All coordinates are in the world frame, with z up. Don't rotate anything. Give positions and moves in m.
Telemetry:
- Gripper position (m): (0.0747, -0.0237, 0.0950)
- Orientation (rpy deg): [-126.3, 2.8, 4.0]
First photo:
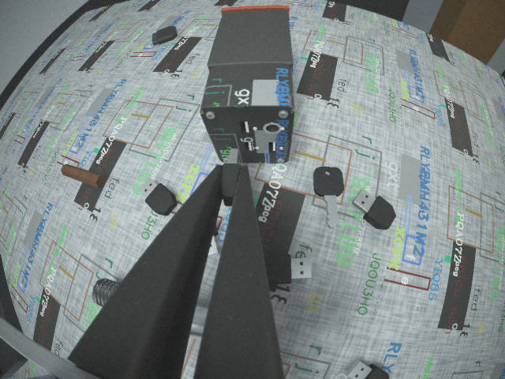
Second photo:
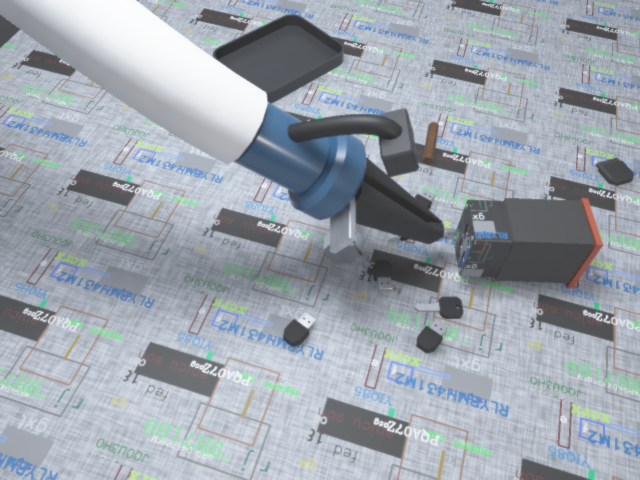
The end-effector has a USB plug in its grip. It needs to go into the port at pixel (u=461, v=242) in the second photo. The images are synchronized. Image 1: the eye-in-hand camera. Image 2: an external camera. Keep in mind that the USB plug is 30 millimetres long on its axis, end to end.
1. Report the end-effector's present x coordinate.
0.0747 m
